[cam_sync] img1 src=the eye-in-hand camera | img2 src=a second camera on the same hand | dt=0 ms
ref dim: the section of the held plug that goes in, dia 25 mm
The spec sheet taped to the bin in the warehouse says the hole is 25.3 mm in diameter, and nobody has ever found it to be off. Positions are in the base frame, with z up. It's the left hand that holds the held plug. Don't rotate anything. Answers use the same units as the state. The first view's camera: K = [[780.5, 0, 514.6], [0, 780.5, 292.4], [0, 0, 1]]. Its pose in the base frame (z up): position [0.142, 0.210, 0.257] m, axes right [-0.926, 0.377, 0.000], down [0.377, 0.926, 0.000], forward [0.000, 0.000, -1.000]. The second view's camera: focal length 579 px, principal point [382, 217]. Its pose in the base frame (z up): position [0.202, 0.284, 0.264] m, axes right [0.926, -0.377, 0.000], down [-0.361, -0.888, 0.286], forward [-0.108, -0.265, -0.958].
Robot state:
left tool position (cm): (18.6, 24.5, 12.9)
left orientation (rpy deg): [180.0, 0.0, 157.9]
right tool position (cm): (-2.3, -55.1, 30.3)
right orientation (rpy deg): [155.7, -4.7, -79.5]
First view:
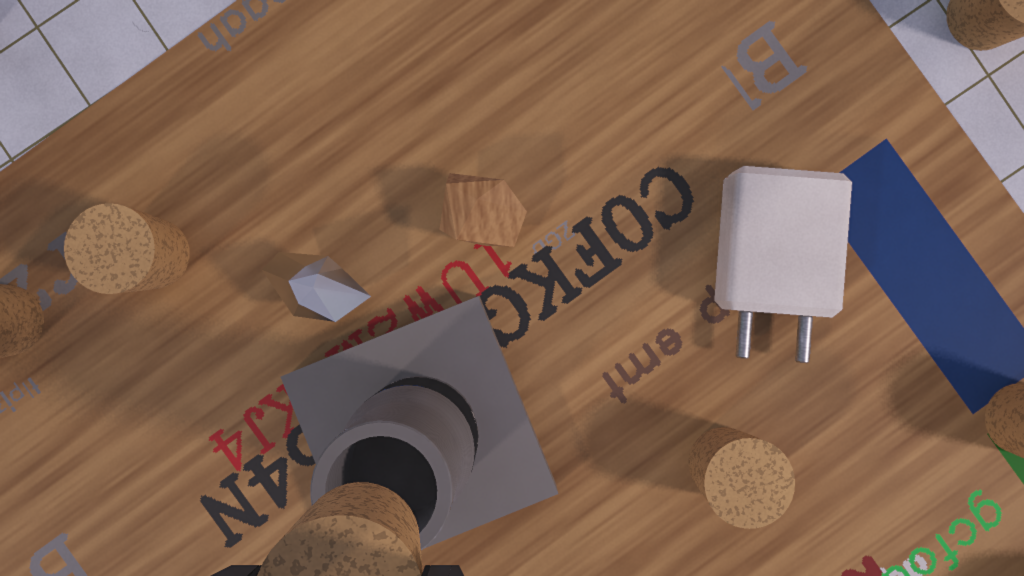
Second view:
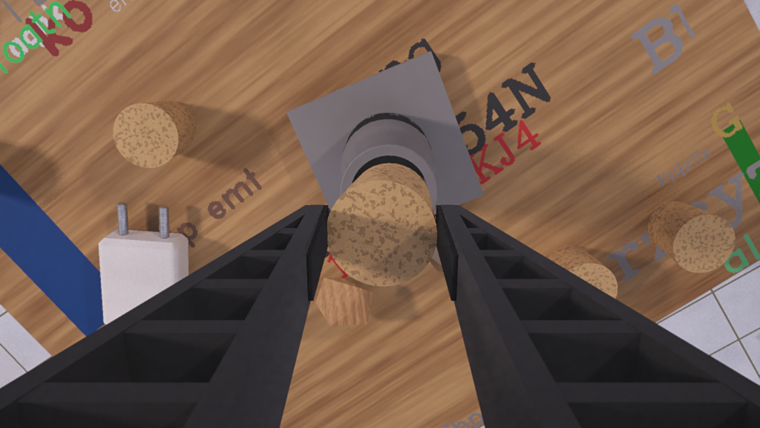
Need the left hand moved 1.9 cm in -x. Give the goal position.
(16.7, 24.5, 12.9)
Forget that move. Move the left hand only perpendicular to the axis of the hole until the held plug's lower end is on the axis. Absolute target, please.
(18.5, 24.2, 12.9)
